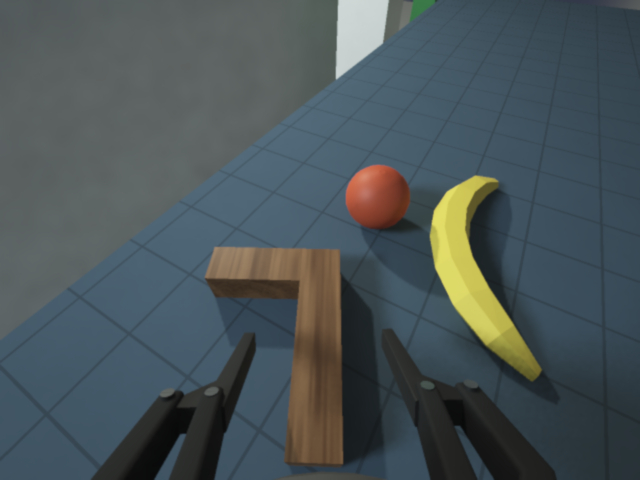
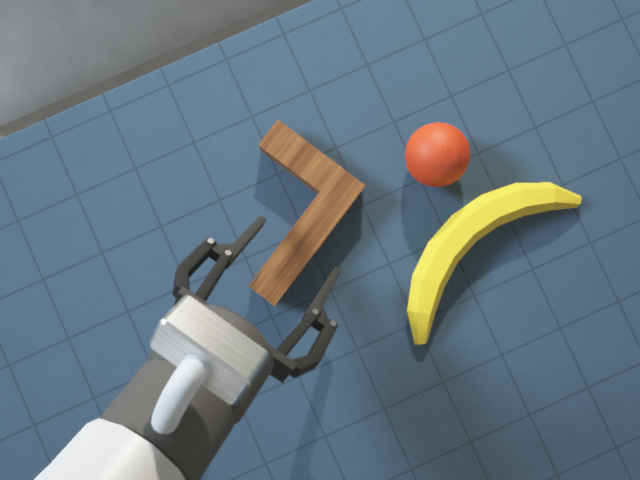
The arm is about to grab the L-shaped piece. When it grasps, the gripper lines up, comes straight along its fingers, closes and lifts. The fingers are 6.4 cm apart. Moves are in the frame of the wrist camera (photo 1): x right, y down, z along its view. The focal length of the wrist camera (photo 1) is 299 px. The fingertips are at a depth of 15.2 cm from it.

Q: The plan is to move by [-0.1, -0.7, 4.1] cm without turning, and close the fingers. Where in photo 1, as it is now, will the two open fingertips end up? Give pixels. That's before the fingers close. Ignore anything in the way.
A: [267, 308] and [366, 306]

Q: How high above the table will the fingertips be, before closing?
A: 1.5 cm

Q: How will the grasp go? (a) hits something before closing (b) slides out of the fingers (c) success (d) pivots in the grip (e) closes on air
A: c

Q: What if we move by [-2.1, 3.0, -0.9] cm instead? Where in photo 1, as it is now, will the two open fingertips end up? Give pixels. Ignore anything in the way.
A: [207, 410] and [342, 406]

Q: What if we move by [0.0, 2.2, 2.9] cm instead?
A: [266, 361] and [371, 358]

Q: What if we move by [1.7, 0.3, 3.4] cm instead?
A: [294, 327] and [397, 324]

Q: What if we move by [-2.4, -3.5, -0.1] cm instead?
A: [207, 273] and [335, 270]

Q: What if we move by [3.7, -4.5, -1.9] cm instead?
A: [330, 255] and [474, 251]

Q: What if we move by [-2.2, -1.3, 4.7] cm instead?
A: [237, 298] and [333, 295]

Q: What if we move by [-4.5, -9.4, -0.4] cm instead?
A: [162, 154] and [291, 152]
